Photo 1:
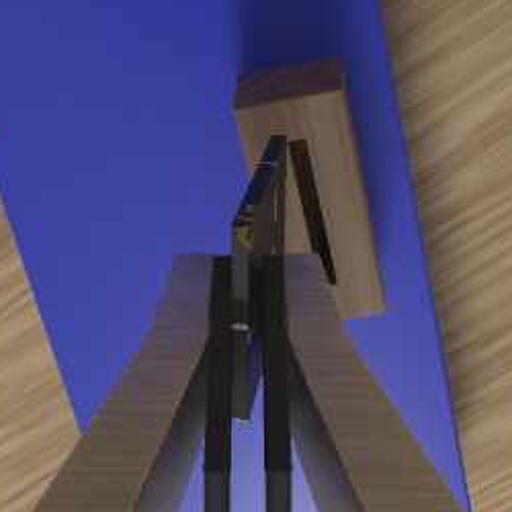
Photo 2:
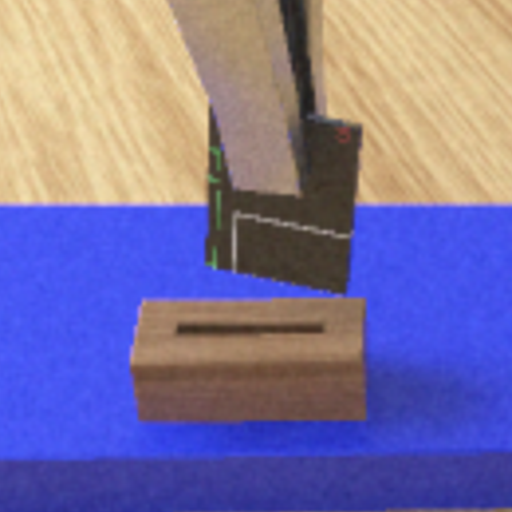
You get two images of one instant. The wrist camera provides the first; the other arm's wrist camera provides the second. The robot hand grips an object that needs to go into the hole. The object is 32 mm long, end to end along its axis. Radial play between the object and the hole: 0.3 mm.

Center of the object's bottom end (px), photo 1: (278,216)
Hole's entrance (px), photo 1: (313,214)
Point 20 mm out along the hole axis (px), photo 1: (315,286)
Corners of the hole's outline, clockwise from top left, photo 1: (287,141), (305,138), (337,284), (319,287)
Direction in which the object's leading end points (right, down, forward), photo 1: [0.16, -0.28, 0.95]
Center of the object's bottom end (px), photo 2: (276,278)
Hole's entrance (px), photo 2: (250,328)
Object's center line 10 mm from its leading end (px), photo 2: (279,228)
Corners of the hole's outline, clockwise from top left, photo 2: (176,323), (325,322), (324,333), (174,335)
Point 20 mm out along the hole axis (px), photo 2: (241,235)
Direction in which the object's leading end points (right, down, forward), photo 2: [-0.16, 0.81, 0.56]
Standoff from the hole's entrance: 7.4 mm
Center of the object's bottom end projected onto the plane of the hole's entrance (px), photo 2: (279,311)
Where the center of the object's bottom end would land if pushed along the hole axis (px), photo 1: (279,192)
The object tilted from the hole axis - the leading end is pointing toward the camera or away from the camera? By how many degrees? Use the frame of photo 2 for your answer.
4° toward
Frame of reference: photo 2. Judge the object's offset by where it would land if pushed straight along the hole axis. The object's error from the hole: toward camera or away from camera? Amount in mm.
Away from camera, 3.5 mm.
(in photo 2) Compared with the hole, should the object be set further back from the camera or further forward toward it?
Further forward
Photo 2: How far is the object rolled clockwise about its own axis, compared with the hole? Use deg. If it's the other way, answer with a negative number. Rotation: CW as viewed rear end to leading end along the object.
13
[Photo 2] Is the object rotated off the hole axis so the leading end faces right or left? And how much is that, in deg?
7° left
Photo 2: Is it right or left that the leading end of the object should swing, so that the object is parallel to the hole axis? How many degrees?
7° right
